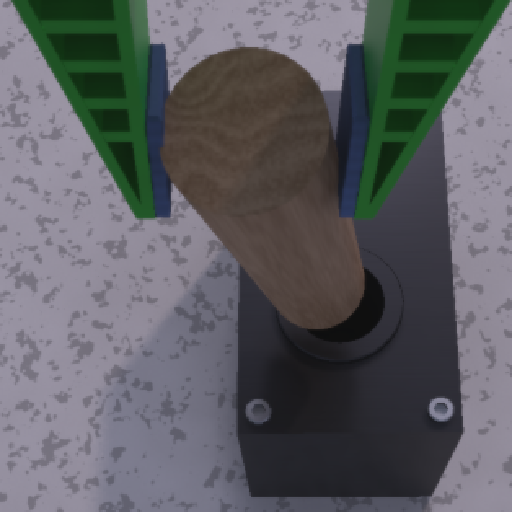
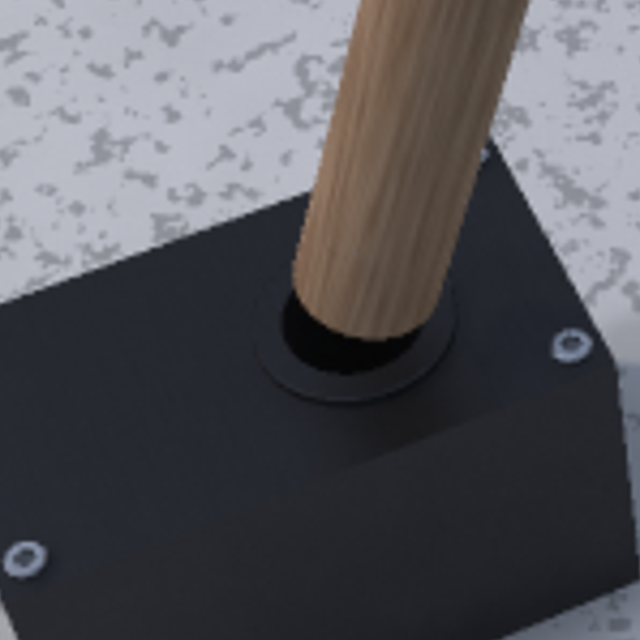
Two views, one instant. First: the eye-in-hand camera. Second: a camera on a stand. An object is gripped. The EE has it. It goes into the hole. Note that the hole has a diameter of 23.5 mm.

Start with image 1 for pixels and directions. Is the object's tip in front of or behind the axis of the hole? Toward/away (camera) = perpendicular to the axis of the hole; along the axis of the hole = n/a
In front
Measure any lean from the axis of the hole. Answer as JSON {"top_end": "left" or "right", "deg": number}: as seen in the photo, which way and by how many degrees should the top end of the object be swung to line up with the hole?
{"top_end": "right", "deg": 5}
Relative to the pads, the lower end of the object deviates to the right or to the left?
Right
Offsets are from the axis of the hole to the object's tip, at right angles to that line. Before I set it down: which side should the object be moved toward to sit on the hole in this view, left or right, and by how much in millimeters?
Right, 6 millimeters
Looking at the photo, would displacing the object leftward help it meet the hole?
No
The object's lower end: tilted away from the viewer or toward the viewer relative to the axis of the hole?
Away
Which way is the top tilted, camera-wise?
Toward the camera.
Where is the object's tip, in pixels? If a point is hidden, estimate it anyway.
x=317, y=282
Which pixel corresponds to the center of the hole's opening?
x=339, y=301
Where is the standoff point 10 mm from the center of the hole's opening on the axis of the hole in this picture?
x=340, y=284
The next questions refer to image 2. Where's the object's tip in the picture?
x=367, y=280
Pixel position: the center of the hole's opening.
x=353, y=316
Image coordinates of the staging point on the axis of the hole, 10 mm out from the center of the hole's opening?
x=345, y=280
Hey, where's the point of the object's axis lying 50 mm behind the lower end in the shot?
x=422, y=81
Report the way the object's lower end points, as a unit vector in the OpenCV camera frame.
[-0.32, 0.62, 0.71]
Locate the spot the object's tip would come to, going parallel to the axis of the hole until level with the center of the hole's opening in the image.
x=379, y=337
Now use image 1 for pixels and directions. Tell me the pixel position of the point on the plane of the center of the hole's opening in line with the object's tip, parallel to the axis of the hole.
x=316, y=309
